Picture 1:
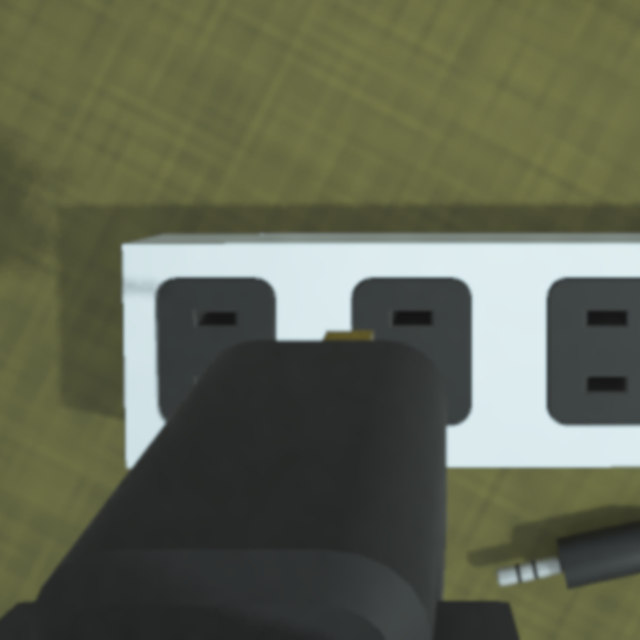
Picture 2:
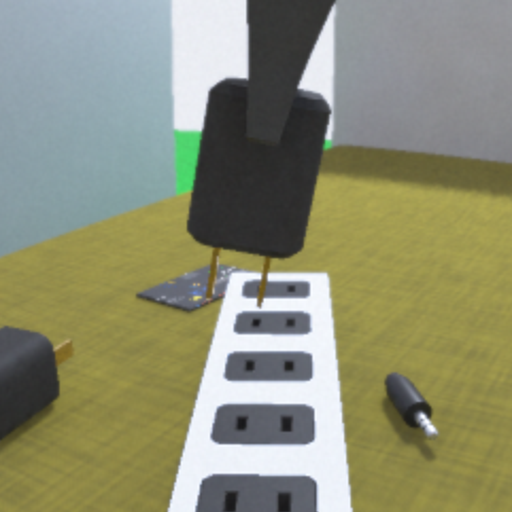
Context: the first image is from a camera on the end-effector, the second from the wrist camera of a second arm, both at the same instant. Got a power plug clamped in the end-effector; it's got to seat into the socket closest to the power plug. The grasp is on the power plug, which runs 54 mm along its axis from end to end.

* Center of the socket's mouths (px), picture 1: x=411, y=352
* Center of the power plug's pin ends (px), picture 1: x=352, y=377
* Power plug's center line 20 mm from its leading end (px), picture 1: x=324, y=461
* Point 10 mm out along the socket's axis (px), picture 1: x=407, y=366
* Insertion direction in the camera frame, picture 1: [-0.01, -0.04, 1.00]
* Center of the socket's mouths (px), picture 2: x=263, y=423
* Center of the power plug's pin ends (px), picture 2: x=234, y=299
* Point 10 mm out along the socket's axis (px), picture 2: x=263, y=391
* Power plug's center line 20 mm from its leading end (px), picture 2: x=247, y=224
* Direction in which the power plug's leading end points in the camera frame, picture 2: [-0.20, 0.90, 0.38]
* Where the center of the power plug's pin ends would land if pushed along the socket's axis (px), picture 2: x=239, y=432
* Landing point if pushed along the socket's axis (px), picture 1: x=383, y=317
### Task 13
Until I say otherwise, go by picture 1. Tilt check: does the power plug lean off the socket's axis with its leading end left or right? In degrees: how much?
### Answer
0°
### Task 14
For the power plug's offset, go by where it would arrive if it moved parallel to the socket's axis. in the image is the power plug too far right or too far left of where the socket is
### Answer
too far left
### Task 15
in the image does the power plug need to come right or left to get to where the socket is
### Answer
right
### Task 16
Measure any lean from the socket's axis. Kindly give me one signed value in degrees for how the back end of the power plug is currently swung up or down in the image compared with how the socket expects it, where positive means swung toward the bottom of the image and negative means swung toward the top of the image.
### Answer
+11°
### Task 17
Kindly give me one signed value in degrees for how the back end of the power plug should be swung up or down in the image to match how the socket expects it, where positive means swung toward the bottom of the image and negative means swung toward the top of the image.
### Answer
-11°
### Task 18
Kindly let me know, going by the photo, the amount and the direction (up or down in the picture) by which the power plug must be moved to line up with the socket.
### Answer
Down, 7 mm
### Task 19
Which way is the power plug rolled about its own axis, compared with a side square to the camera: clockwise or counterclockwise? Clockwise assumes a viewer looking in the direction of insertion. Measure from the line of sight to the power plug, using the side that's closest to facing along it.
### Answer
Counterclockwise
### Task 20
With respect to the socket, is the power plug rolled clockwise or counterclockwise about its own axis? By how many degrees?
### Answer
0°
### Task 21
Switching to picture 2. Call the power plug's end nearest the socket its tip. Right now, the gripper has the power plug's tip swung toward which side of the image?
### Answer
Left
